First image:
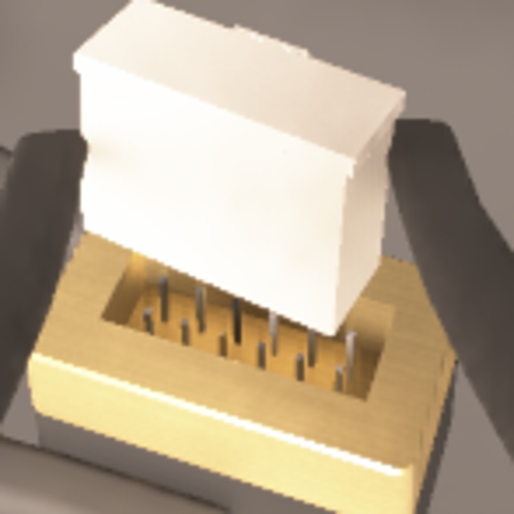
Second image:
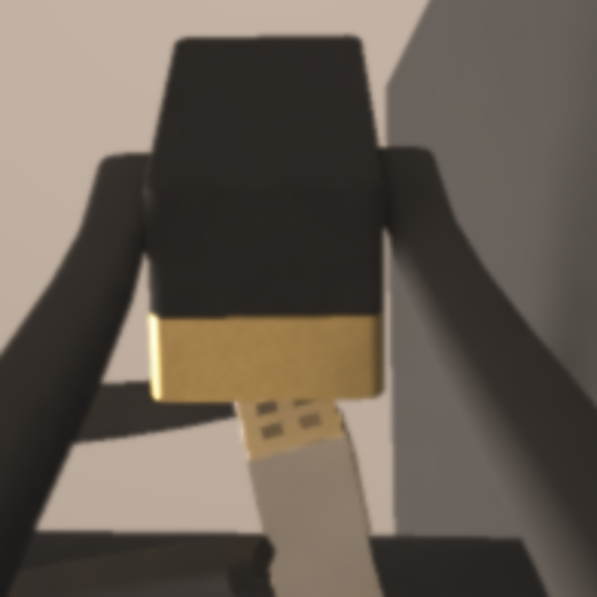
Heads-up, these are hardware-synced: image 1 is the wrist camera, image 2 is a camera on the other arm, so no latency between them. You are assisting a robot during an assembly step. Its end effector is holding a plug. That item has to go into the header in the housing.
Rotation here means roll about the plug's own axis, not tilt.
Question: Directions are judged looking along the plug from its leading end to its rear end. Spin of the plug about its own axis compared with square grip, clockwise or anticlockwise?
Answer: anticlockwise
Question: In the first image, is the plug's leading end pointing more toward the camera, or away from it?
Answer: away
